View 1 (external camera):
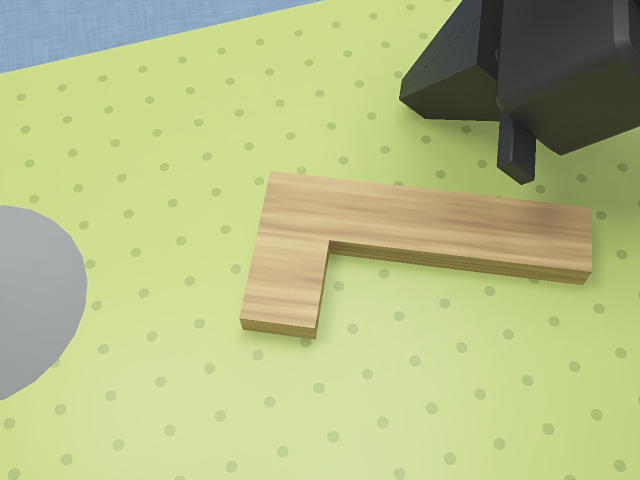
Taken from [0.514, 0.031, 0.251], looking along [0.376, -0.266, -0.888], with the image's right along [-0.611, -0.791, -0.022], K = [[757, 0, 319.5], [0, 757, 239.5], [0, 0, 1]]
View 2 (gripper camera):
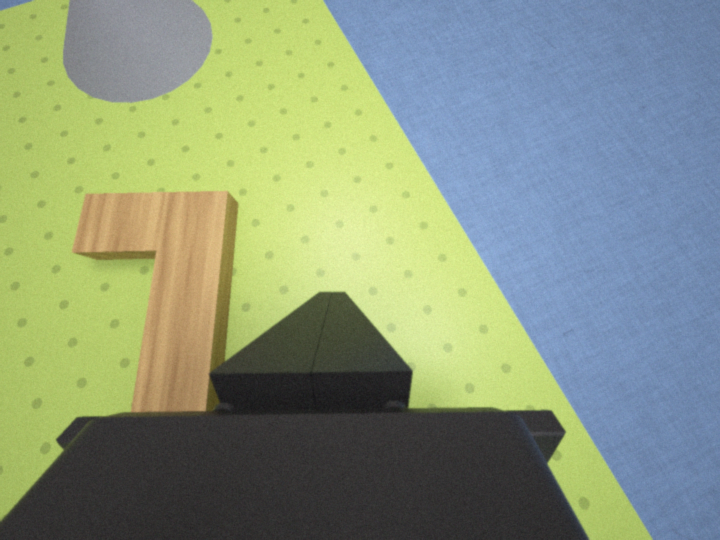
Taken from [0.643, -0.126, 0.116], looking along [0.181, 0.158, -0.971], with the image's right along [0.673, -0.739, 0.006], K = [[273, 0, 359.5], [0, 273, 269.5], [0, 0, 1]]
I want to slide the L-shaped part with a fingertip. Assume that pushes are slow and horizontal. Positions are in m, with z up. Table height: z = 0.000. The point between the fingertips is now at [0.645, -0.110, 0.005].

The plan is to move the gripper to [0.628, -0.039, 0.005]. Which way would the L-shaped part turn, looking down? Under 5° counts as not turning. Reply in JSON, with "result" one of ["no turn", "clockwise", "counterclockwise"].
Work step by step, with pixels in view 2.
The push goes from [333, 306] to [187, 225].
In view 2, it goes mostly left.
The center of mass is at [173, 308].
The push's line passes above the center of mass.
Pushing left, above the center of mass, turns it counterclockwise.
Answer: {"result": "counterclockwise"}
